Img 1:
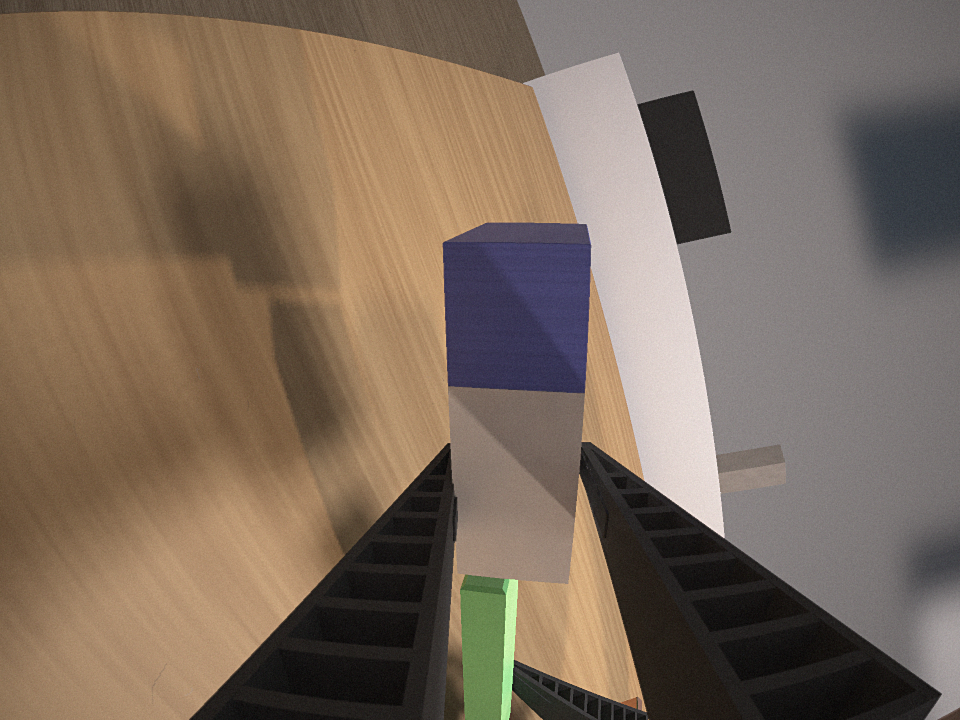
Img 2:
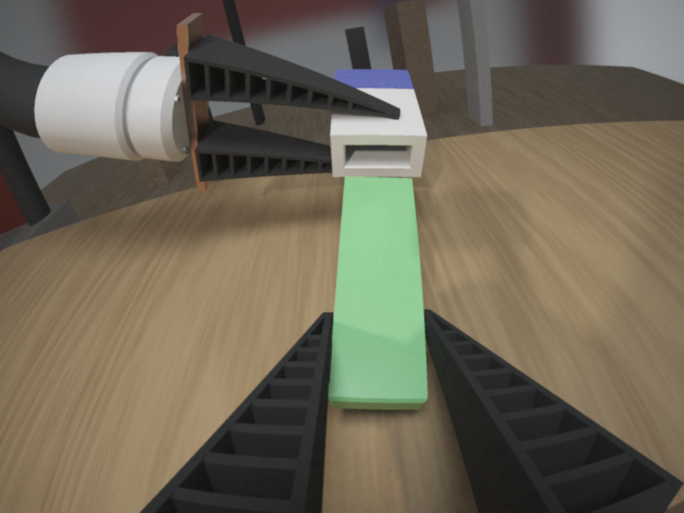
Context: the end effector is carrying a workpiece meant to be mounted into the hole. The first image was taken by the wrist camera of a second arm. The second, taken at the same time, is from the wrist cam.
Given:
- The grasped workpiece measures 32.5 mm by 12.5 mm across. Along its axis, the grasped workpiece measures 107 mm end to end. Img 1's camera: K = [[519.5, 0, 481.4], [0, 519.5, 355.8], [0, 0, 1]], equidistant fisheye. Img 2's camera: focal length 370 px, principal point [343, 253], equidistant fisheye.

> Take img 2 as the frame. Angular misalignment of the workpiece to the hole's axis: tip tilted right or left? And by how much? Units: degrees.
Right, 2°
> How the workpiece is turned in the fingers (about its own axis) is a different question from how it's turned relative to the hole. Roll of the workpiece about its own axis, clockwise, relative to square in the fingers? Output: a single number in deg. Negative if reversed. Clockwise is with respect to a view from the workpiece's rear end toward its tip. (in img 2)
0
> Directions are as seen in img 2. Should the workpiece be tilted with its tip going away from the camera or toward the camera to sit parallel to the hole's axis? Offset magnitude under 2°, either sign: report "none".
none
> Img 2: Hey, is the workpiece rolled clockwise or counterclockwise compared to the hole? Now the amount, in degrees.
0°
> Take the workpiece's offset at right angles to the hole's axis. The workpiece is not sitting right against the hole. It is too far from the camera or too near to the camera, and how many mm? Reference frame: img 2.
Too far from the camera, by 8.5 mm.
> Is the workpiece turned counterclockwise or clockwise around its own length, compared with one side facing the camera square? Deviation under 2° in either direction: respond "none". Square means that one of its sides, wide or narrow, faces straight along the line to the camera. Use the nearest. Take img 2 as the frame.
Clockwise
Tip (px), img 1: [493, 552]
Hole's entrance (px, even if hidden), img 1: [523, 522]
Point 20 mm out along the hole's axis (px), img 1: [521, 574]
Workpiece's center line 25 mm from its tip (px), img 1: [492, 612]
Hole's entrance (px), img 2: [378, 156]
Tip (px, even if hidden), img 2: [377, 185]
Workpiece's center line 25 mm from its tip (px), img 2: [378, 222]
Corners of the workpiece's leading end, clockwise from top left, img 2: [347, 176], [409, 178], [407, 193], [347, 191]
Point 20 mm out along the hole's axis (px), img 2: [380, 182]
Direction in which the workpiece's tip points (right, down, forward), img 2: [0.06, -0.80, 0.60]
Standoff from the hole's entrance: 12.1 mm
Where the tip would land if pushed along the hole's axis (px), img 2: [376, 169]
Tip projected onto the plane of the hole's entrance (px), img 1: [492, 520]
